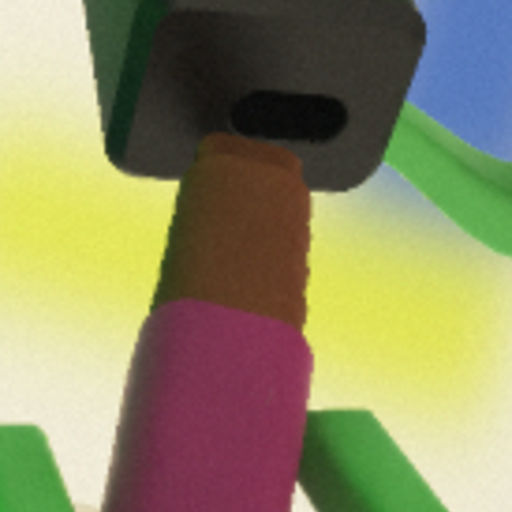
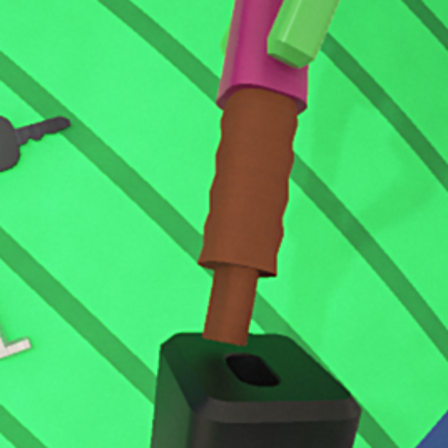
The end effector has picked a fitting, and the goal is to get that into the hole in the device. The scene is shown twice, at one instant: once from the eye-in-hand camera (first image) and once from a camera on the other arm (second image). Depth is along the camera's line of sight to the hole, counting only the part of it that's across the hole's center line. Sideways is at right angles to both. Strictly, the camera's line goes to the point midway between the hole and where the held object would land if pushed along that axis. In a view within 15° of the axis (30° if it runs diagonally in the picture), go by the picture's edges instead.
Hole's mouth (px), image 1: [288, 118]
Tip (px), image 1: [249, 159]
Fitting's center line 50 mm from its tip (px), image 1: [207, 439]
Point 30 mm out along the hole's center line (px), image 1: [345, 311]
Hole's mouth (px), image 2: [251, 368]
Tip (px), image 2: [223, 341]
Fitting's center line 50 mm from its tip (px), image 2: [265, 60]
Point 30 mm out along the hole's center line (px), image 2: [272, 178]
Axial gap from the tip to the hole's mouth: 0.0029 m
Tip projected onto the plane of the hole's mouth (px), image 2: [220, 358]
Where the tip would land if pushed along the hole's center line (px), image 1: [244, 142]
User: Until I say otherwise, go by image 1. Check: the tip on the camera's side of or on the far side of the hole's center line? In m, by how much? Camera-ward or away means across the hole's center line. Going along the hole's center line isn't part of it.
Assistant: Far side, 0.0015 m
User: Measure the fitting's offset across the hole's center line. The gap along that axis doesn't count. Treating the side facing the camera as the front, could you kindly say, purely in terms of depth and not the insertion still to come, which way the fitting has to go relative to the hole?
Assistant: Toward the front
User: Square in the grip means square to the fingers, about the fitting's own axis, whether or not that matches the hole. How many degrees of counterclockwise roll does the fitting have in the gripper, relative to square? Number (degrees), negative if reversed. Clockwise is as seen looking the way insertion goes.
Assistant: -3
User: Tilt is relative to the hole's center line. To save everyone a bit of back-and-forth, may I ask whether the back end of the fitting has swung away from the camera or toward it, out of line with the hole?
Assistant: Toward
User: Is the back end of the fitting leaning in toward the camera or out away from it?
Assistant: toward
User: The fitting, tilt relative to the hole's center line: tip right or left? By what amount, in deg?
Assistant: Right, 9°
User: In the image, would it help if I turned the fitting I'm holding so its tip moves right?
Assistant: No
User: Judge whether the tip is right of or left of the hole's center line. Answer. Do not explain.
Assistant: Left
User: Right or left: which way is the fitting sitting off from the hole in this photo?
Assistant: left
